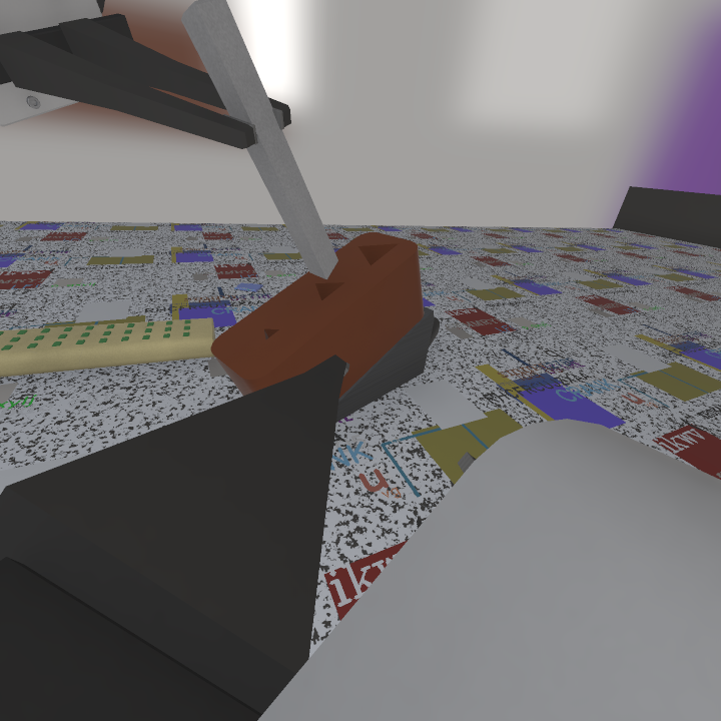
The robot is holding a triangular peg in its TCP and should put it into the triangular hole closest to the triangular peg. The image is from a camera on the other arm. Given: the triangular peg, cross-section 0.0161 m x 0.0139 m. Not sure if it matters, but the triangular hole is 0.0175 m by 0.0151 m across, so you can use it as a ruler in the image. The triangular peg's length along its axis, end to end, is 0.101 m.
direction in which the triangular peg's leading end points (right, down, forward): [0.33, 0.67, 0.67]
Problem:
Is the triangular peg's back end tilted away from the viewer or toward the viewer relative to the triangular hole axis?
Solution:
away
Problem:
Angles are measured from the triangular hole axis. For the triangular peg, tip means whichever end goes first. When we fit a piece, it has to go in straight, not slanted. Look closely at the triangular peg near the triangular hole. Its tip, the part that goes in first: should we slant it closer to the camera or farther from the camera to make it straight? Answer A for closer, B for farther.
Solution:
B
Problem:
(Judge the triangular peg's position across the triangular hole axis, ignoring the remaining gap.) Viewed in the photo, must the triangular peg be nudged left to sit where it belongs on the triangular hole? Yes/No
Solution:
Yes
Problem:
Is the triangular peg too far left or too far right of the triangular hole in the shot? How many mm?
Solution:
Right, 2 mm
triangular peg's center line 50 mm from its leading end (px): (277, 170)
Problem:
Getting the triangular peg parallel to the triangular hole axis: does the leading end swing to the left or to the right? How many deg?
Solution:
left, 7°
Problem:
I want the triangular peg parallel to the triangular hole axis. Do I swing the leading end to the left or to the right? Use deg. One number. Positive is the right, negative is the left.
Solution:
-7
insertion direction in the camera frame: [0.20, 0.67, 0.71]
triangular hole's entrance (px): (327, 288)
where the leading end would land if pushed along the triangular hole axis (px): (330, 287)
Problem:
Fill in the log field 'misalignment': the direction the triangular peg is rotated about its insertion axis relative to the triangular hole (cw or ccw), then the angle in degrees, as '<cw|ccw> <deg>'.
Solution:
ccw 24
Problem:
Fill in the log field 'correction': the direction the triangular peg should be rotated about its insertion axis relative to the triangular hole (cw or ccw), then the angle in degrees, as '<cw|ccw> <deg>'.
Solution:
cw 24
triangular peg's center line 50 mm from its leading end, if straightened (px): (292, 166)
